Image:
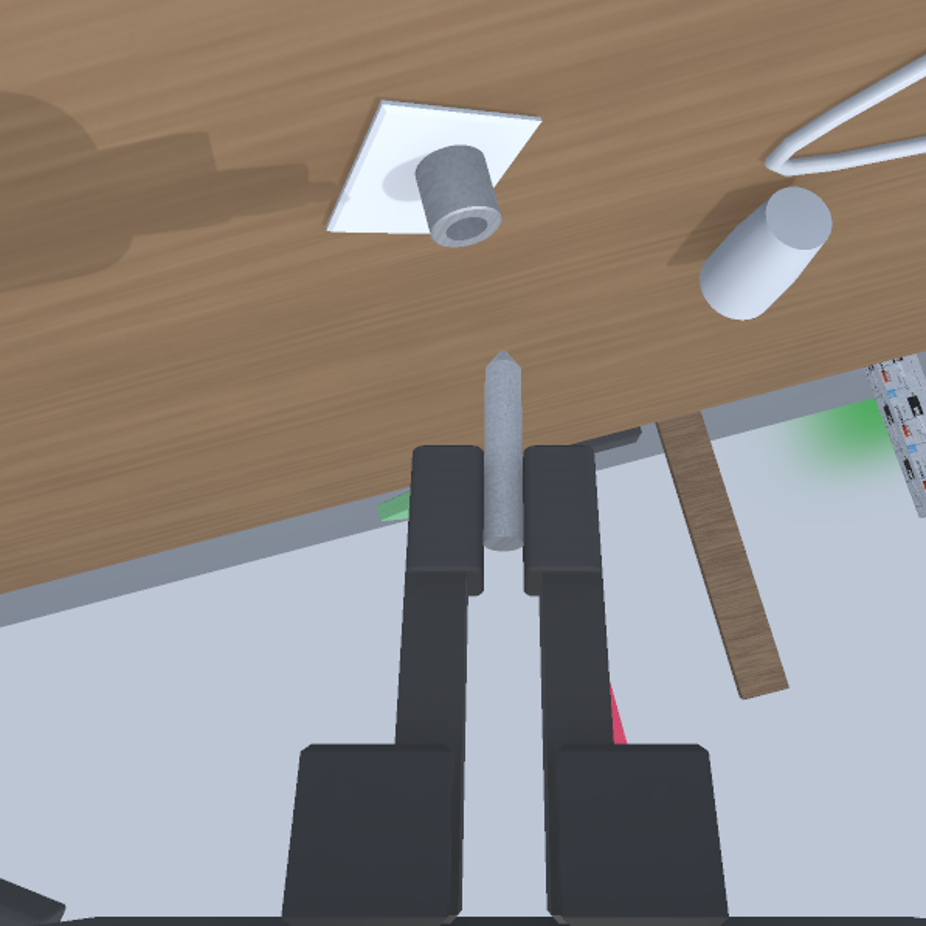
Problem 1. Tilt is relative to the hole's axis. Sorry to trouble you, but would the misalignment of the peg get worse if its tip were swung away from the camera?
Yes
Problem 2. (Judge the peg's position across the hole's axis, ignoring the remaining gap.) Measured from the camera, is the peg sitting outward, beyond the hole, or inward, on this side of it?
Inward
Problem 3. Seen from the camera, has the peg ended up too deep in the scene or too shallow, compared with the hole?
Too shallow
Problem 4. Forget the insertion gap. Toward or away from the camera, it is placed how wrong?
Too much toward the camera
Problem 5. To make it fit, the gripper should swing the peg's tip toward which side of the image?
Left
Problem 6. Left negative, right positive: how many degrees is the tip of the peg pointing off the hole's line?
12°
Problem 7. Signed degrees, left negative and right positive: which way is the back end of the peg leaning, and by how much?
-12°
